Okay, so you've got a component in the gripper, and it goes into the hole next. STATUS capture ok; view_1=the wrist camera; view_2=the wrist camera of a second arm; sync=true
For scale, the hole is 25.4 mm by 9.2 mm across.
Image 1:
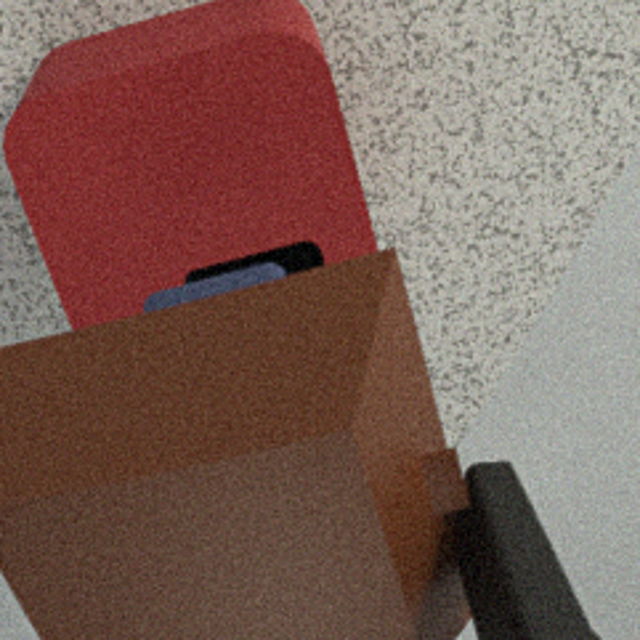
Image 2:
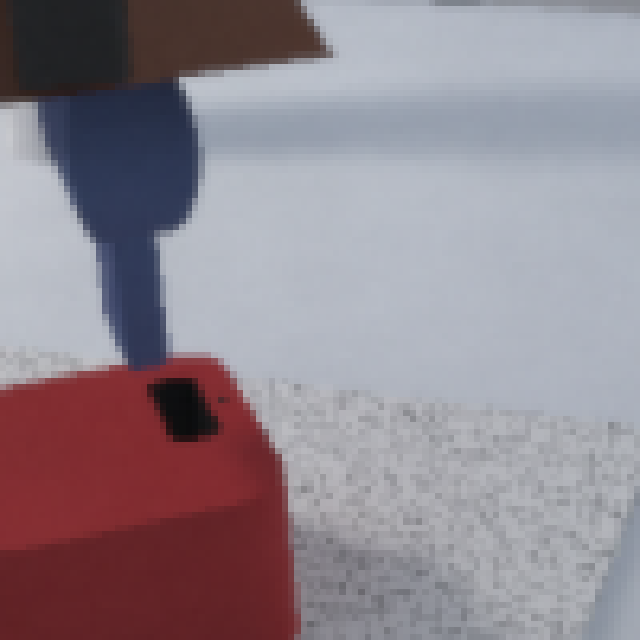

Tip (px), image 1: (217, 296)
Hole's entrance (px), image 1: (255, 277)
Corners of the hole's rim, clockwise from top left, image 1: (179, 273), (317, 236), (330, 280), (194, 315)
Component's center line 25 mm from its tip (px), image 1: (215, 382)
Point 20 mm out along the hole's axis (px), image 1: (259, 335)
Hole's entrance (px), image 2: (183, 407)
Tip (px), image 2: (136, 340)
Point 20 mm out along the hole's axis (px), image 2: (171, 304)
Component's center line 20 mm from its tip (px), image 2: (123, 230)
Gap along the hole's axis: 16.9 mm
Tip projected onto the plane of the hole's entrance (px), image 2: (148, 428)
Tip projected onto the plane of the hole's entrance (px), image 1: (216, 249)
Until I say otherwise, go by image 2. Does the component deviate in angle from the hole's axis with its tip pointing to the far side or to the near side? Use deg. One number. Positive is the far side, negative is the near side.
1
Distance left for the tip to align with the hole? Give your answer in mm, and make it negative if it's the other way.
-6.5
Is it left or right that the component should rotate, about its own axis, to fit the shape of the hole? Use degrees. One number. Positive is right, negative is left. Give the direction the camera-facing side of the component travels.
-1
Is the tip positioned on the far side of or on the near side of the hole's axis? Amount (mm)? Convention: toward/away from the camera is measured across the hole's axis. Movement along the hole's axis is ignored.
6.0 mm to the near side
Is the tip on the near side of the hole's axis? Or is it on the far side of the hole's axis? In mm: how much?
6.0 mm to the near side
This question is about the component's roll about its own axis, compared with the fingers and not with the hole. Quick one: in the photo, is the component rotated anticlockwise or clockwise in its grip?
It's rotated anticlockwise in its grip.
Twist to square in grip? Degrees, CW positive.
+17°
